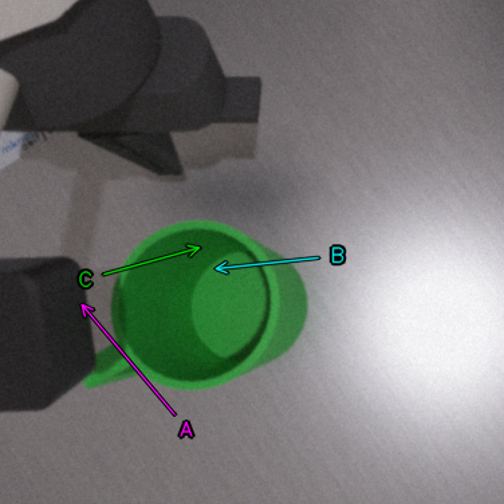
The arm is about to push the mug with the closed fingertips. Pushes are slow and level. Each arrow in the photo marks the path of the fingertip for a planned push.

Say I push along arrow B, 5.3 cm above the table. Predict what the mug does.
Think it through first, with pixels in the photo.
The push goes from (318, 257) to (216, 268).
In the photo, it goes mostly left.
The center of mass is at (218, 311). Projected to the push's height, it's at (207, 311).
The push's line passes above the center of mass.
Pushing left, above the center of mass, turns it counterclockwise.
Answer: It slides, and turns counterclockwise by about 30° (seen from above).
